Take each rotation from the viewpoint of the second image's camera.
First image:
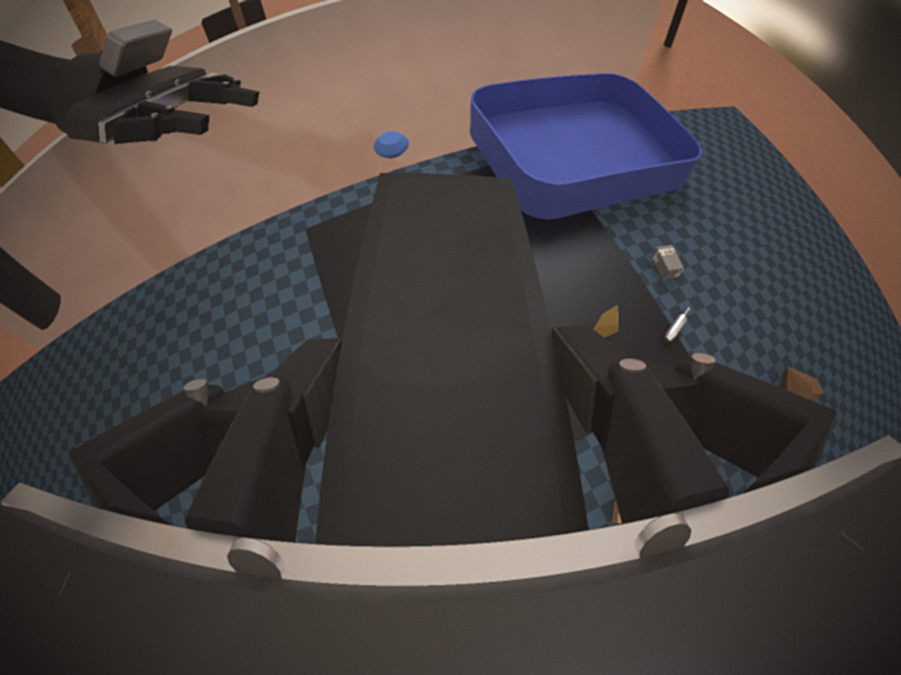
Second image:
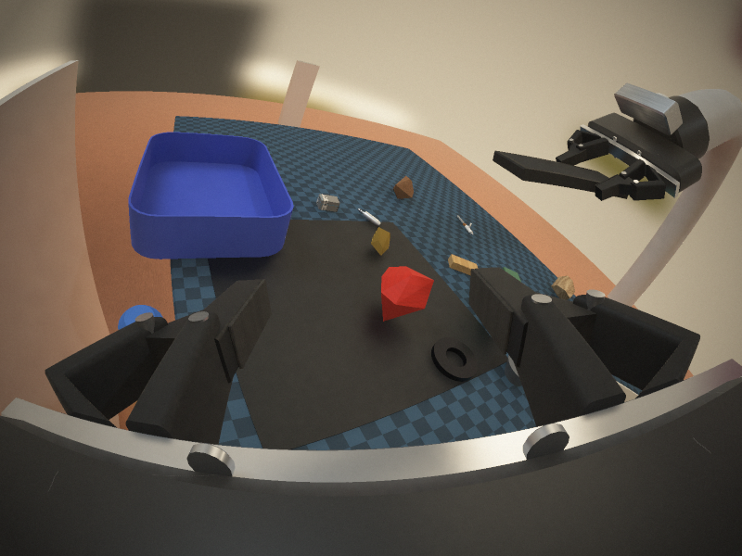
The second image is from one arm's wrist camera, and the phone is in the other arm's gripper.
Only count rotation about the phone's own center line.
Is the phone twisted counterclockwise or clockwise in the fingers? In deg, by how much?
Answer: Counterclockwise, 5°
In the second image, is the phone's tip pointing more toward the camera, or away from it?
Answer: Toward
